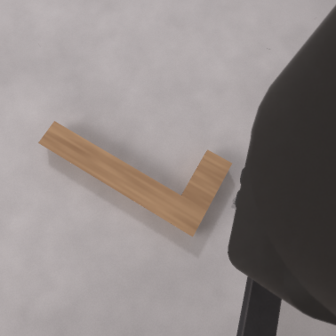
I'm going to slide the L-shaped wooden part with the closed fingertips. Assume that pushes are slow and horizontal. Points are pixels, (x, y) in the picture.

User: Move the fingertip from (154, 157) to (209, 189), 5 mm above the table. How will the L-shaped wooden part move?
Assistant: It slides, and turns clockwise by about 5° (seen from above).
